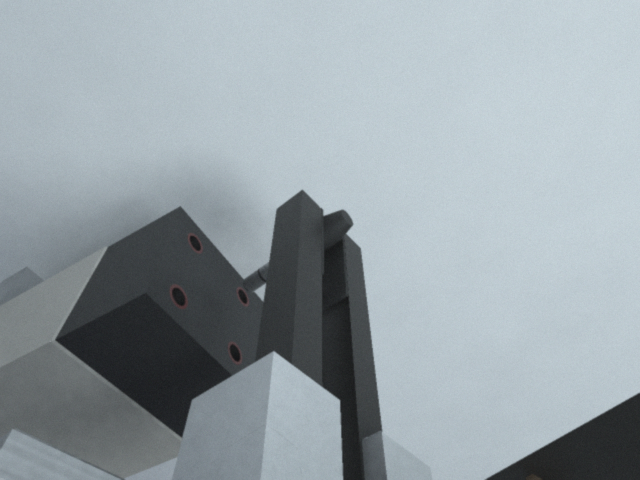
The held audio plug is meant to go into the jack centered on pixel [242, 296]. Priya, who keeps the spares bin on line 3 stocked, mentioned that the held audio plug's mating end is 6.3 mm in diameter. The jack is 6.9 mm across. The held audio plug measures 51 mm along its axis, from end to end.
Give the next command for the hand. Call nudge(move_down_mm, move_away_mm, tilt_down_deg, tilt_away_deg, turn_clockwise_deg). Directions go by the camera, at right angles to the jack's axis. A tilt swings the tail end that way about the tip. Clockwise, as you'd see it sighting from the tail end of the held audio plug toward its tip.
nudge(2.9, 12.0, 7, 9, 0)
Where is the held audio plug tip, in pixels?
[247, 286]
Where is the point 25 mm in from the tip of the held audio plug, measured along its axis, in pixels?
[293, 254]
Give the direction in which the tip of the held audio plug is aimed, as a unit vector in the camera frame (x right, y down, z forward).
[-0.76, 0.52, 0.38]
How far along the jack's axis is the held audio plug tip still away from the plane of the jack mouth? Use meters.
0.009 m
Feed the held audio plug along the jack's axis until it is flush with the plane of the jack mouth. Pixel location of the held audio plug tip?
[227, 295]
